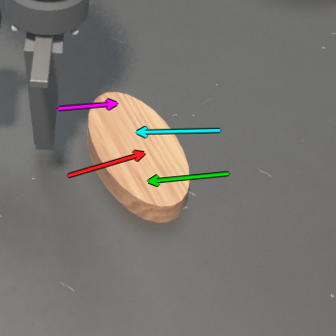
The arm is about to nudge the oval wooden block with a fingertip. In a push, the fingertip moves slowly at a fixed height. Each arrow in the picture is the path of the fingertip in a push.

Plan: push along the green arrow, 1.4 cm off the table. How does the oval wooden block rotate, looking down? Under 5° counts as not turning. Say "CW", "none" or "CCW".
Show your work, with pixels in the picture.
The push goes from (227, 173) to (149, 181).
In the picture, it goes mostly left.
The center of mass is at (136, 154). Projected to the push's height, it's at (137, 150).
The push's line passes below the center of mass.
Pushing left, below the center of mass, turns it clockwise.
Answer: CW
